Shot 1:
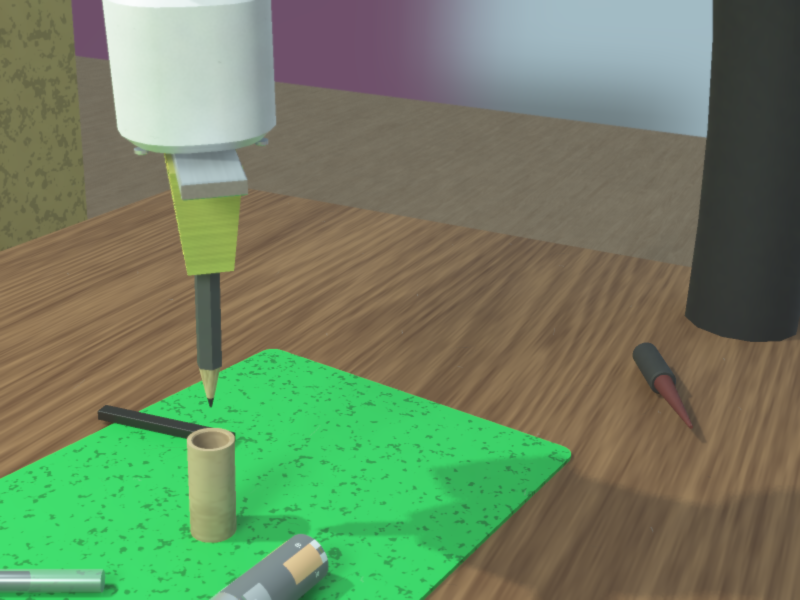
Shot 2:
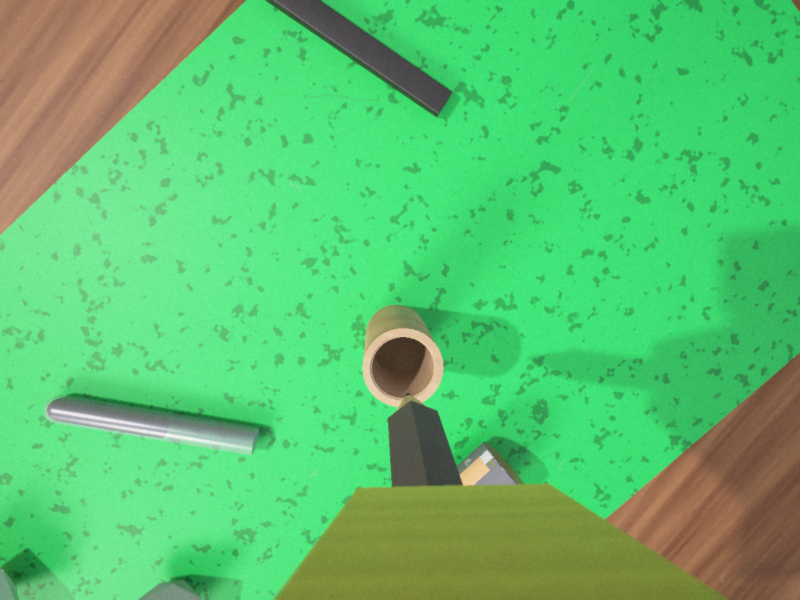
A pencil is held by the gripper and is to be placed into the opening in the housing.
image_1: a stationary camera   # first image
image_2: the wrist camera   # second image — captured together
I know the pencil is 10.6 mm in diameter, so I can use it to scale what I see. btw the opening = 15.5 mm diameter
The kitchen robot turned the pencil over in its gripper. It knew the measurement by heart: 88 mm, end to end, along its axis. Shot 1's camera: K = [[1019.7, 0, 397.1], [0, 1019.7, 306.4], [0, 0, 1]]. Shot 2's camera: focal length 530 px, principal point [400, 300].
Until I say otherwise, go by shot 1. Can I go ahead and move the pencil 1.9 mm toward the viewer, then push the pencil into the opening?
Not yet. That move goes the wrong way. Shift the pencil 1.9 mm away from the viewer. Then slide it straight in.
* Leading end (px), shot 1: [210, 407]
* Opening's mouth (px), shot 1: [210, 439]
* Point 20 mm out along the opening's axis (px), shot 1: [209, 397]
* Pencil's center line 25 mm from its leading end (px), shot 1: [209, 353]
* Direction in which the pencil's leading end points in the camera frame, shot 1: [-0.04, 0.92, 0.38]
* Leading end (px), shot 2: [408, 395]
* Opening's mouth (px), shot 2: [403, 368]
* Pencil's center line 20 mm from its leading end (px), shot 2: [414, 429]
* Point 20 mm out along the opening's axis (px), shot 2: [407, 391]
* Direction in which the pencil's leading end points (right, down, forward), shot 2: [-0.04, -0.13, 0.99]
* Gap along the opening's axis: 16.4 mm
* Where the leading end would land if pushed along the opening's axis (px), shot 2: [404, 375]
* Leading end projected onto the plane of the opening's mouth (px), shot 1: [211, 441]

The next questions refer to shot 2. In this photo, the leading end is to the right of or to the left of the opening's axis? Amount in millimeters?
0.3 mm right

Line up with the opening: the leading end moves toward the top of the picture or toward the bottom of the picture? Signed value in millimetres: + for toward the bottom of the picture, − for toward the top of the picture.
-1.9
